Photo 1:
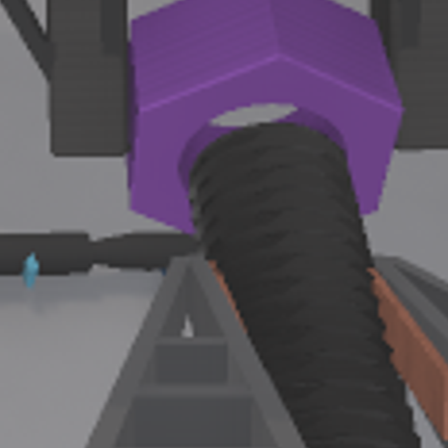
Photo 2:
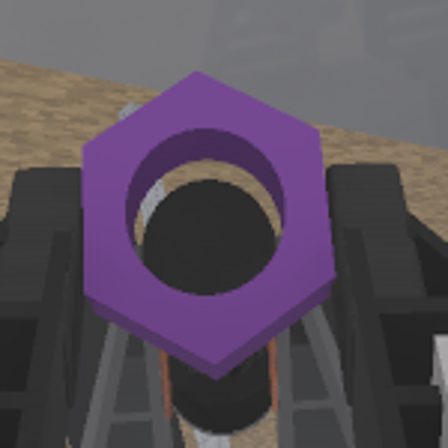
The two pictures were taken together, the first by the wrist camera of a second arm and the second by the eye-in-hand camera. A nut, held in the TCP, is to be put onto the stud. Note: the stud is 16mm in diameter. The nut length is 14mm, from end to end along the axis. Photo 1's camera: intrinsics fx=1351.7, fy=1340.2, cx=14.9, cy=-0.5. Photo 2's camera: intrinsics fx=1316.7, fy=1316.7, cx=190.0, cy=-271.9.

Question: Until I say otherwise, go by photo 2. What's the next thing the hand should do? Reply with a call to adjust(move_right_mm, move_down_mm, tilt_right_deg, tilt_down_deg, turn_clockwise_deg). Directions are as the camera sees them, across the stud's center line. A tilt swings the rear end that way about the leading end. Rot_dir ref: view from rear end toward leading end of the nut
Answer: adjust(0.0, 0.8, 0, 0, 0)
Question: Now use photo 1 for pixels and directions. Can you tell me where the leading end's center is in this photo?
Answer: (262, 164)
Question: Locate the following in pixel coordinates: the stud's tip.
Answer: (266, 173)
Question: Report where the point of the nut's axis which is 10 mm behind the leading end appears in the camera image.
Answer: (249, 95)
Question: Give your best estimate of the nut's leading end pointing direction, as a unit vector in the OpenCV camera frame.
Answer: [0.00, 0.64, -0.77]
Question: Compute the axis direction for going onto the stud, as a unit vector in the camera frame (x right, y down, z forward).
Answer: [0.00, 0.64, -0.77]
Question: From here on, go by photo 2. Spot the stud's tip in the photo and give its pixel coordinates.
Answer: (208, 247)
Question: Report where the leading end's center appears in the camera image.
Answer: (207, 236)
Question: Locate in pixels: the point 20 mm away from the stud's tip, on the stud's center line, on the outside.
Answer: (204, 208)
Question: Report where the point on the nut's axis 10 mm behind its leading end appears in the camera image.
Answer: (206, 216)
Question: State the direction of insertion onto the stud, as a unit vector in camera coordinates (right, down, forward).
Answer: [0.03, 0.53, 0.85]
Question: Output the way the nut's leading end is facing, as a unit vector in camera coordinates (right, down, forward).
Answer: [0.03, 0.53, 0.85]
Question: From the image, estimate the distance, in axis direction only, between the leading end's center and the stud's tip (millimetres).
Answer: 2.1
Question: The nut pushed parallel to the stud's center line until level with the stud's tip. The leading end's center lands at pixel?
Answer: (208, 239)
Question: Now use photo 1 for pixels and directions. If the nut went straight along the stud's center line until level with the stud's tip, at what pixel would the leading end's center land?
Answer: (265, 179)
